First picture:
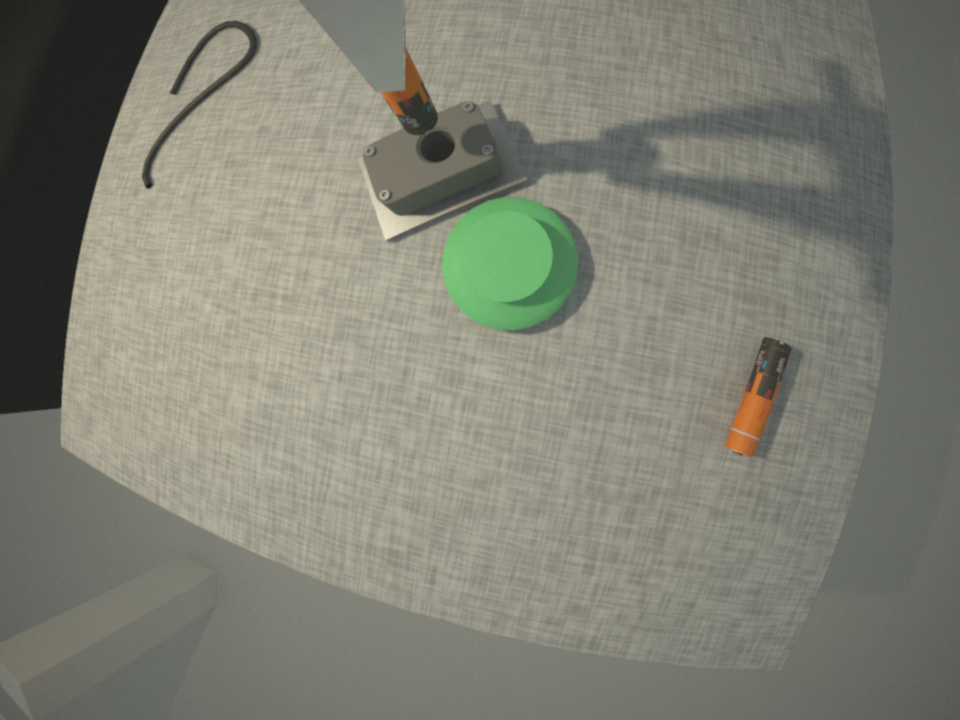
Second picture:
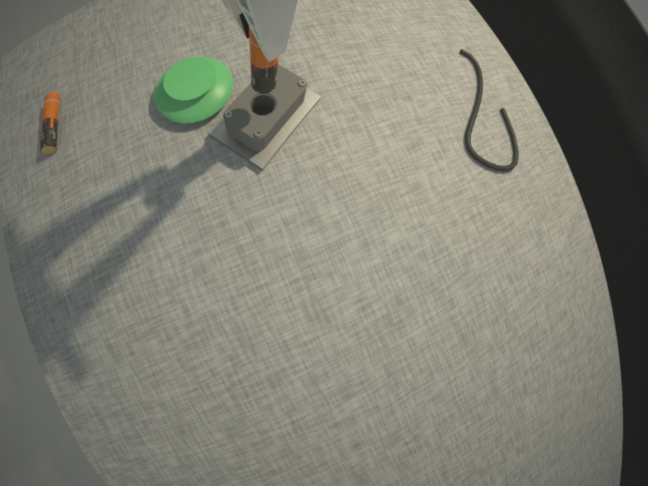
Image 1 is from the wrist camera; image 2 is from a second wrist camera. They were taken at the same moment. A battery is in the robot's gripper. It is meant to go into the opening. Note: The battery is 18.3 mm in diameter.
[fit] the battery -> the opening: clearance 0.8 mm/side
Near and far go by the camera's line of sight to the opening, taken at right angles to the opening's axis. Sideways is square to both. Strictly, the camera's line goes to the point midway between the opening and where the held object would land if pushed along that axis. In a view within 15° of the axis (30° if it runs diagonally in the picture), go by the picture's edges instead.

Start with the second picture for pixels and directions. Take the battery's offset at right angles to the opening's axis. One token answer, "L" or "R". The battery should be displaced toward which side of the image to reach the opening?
L

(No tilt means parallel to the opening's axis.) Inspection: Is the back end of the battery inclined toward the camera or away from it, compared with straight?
The back end is inclined 2.2° toward the camera.

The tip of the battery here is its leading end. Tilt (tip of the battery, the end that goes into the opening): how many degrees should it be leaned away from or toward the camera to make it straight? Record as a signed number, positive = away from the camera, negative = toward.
-2.2°

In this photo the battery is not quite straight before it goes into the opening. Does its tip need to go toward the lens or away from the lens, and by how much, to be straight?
Toward the lens, 2.2°
